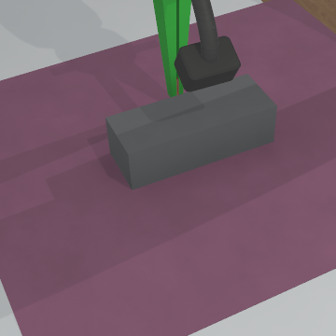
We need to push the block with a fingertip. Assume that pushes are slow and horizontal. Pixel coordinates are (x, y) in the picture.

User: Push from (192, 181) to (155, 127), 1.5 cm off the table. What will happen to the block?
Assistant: It slides, and turns clockwise by about 40° (seen from above).
